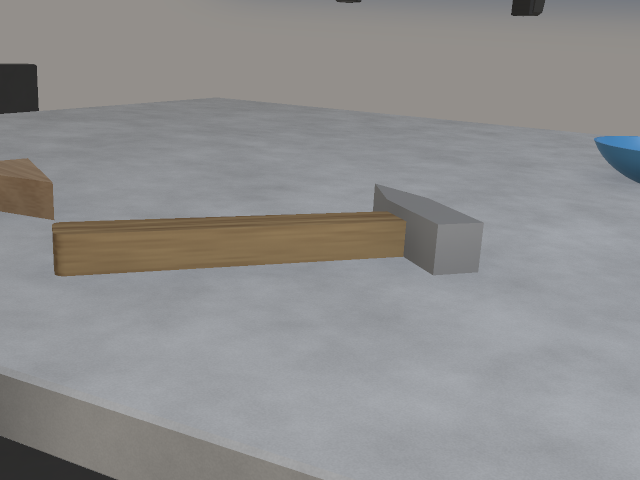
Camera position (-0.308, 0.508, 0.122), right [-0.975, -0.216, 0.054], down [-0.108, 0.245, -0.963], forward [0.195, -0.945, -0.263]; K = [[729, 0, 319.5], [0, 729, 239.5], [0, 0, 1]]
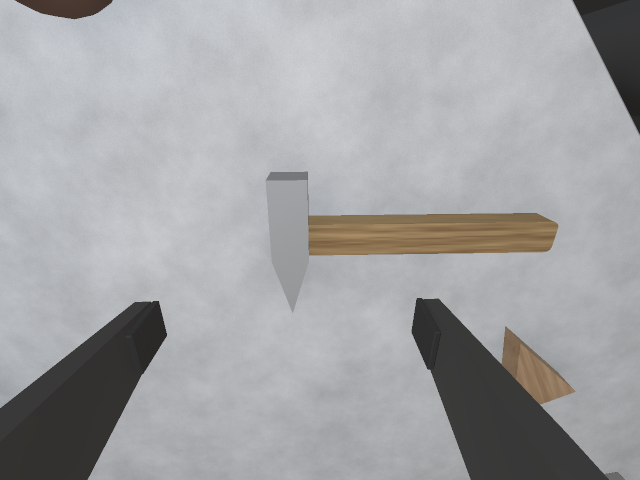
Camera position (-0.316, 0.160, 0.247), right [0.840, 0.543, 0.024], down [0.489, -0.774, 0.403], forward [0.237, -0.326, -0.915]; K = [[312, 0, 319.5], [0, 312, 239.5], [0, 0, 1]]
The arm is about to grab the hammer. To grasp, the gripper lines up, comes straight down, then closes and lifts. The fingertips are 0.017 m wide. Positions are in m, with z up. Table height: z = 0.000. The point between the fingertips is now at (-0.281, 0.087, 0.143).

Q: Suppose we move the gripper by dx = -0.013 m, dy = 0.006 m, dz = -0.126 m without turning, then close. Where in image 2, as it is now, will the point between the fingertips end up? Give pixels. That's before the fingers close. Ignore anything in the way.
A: (289, 199)

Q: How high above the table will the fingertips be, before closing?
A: 0.017 m

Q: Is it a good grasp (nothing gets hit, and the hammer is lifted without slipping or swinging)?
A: Yes
